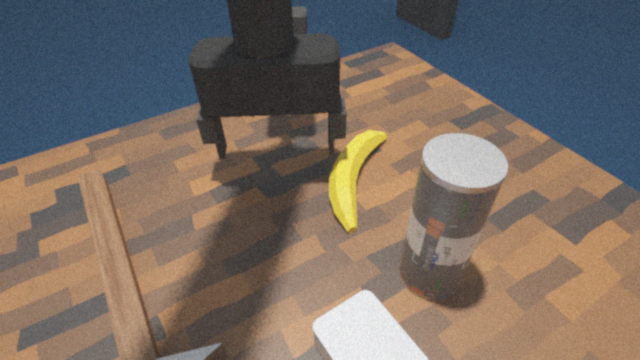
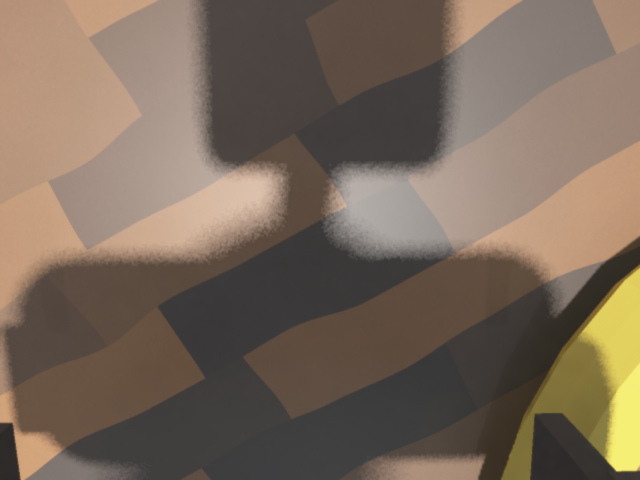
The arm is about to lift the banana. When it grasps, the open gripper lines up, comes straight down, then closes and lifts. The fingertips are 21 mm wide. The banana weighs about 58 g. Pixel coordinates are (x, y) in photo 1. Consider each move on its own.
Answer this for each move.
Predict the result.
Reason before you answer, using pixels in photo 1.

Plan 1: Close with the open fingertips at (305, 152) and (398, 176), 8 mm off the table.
Way in: clear.
The fingers overlap it by 17 mm from their tips.
Width at the pads: 27 mm
Once gripped, the pads press on it about 5° from head-on.
Weight: about 58 g
Center of mass: (351, 168), 13 mm horizontally from the middle of where it's gripped
The pads can hold that.
Answer: It's held firmly, and lifts cleanly.

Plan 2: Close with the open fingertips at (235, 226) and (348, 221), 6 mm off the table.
Way in: a finger hits the banana at (349, 206).
Answer: A finger hits the banana on the way in.

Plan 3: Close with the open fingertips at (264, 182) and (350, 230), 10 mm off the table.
Way in: clear.
The fingers overlap it by 4 mm from their tips.
They meet a corner or a slope.
That's too steep for friction to hold.
Answer: It slips out as the fingers close.

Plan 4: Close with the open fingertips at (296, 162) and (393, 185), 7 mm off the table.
Way in: clear.
The fingers overlap it by 17 mm from their tips.
Width at the pads: 29 mm
Once gripped, the pads press on it head-on.
Weight: about 58 g
Center of mass: (351, 168), 7 mm horizontally from the middle of where it's gripped
The pads can hold that.
Answer: It's held firmly, and lifts cleanly.

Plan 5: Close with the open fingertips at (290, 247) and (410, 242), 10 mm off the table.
Way in: a finger hits the can at (445, 142).
Answer: A finger hits the can on the way in.

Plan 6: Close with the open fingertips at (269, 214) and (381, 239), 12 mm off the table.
Way in: clear.
Between the pads: nothing. They close 2 mm short of it.
Answer: The fingers miss it, and close on air.
